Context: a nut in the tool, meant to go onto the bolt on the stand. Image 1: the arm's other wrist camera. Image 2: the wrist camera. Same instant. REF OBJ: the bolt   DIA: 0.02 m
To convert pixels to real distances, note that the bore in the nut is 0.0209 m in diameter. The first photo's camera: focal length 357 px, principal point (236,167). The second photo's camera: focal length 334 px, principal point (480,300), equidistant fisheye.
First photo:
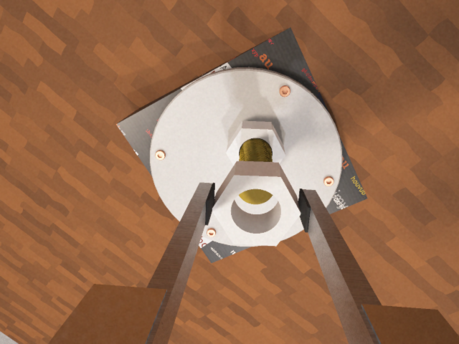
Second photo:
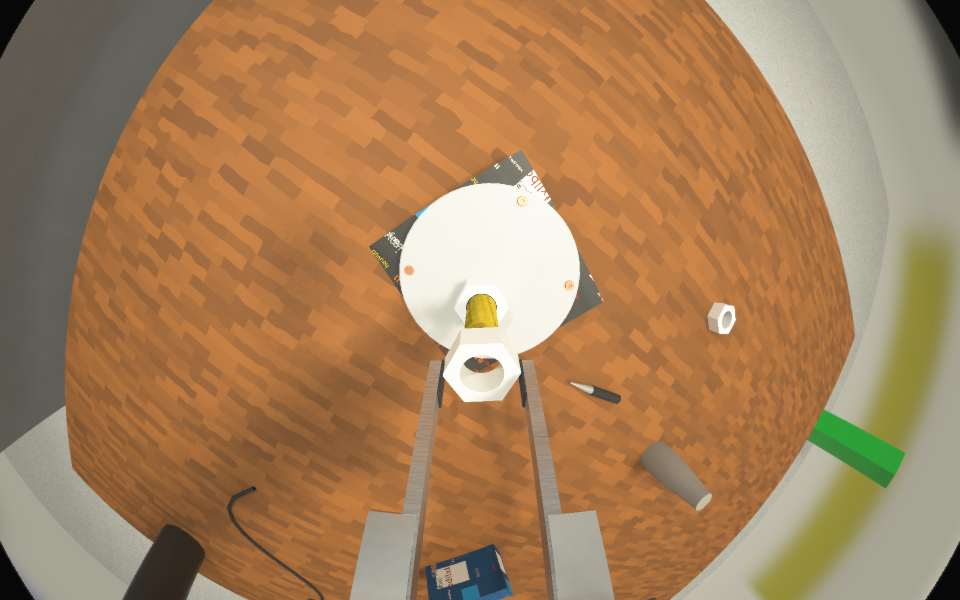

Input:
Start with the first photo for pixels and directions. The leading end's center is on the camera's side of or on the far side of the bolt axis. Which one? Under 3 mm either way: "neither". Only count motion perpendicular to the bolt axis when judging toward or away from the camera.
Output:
Camera's side
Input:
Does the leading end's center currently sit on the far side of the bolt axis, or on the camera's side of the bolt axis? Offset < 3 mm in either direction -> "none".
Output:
Camera's side
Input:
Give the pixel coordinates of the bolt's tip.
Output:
(255,188)
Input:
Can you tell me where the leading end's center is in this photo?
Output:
(256,194)
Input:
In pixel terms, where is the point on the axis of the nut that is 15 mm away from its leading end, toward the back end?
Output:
(255,209)
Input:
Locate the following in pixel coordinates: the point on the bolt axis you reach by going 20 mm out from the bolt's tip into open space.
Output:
(255,208)
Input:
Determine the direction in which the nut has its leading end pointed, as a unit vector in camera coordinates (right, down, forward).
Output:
[0.06, -0.36, 0.93]
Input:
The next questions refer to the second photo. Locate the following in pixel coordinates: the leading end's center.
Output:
(481,355)
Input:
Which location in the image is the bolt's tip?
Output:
(481,337)
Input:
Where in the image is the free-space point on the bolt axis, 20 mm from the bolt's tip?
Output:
(481,354)
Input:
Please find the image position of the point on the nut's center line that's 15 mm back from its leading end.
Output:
(481,371)
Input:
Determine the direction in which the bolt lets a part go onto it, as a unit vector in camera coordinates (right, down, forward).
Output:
[0.00, -0.32, 0.95]
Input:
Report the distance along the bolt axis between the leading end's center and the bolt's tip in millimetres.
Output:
13.9 mm
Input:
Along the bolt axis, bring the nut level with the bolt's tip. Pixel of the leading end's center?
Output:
(481,344)
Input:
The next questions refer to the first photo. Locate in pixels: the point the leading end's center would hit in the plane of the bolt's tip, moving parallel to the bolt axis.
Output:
(256,181)
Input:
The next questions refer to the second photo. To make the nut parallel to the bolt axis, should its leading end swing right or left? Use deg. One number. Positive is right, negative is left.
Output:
+1
